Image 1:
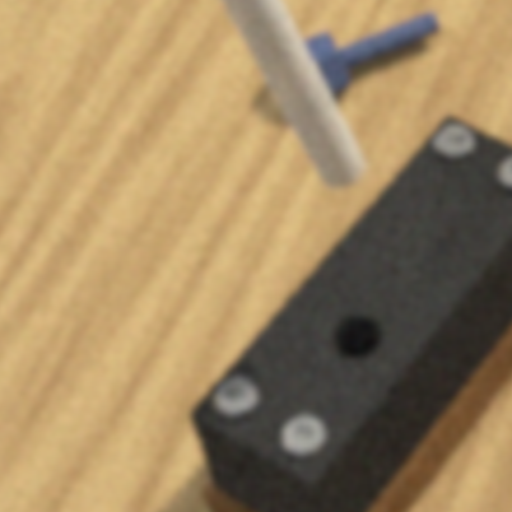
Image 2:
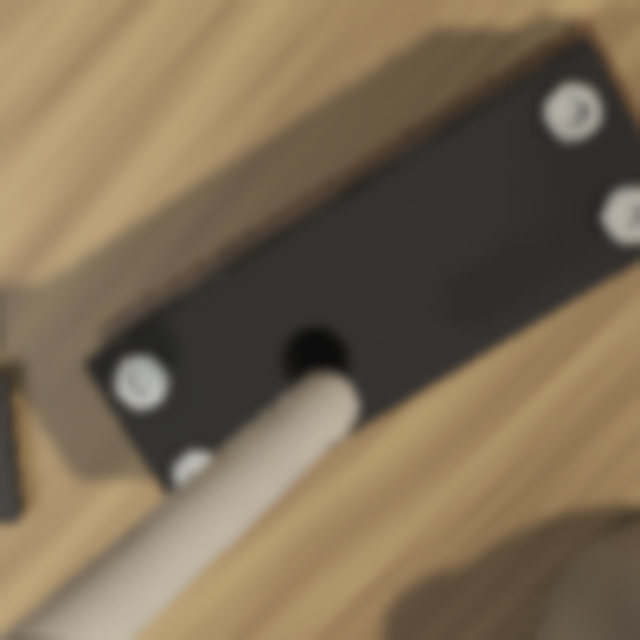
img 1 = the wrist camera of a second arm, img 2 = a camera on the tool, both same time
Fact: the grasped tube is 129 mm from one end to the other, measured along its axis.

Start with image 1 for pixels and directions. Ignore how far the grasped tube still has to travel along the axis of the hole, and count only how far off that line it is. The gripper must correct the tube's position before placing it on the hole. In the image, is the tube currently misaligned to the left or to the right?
To the right

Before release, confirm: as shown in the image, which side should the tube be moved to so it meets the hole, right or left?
Left

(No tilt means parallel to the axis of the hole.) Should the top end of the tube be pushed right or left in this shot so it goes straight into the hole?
Right.

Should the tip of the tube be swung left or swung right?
It should be swung left.

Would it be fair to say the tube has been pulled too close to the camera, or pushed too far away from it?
pushed

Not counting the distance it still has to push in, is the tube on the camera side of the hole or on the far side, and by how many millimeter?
On the far side, 2.2 mm.

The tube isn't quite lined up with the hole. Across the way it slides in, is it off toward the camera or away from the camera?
away

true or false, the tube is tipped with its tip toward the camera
false

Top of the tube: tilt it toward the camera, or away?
Away

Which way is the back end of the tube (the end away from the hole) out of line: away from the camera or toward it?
Toward it
